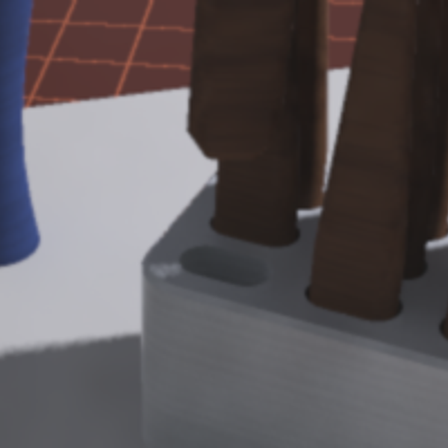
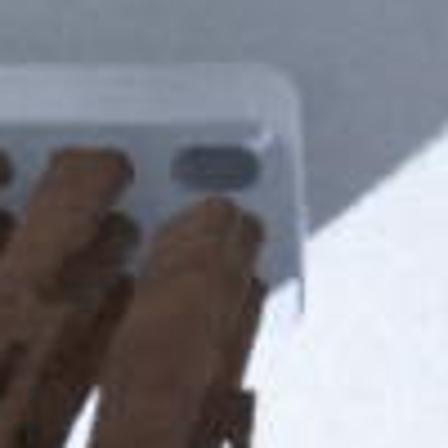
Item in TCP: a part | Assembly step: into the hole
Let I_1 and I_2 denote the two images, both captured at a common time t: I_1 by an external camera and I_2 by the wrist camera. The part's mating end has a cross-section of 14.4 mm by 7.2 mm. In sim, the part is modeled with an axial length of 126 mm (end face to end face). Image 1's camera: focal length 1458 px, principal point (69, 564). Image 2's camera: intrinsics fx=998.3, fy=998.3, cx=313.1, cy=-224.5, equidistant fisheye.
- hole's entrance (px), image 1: (225, 265)
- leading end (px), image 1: (231, 153)
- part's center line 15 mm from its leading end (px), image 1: (240, 59)
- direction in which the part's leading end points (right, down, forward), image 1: [-0.01, 0.73, 0.69]
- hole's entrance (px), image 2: (215, 169)
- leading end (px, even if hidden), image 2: (201, 215)
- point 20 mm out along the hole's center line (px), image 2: (202, 214)
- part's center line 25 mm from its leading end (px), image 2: (178, 297)
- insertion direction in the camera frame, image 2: [0.00, 0.03, 1.00]
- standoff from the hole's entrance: 20.4 mm
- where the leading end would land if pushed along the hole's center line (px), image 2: (214, 169)
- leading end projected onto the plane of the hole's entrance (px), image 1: (225, 265)
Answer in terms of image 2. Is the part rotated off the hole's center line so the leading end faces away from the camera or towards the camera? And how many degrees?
4° towards
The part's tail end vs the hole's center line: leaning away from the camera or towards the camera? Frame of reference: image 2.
away
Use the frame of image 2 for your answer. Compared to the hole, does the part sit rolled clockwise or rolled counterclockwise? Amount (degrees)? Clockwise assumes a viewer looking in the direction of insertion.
31° counterclockwise
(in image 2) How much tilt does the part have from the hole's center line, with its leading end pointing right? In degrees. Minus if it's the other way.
0
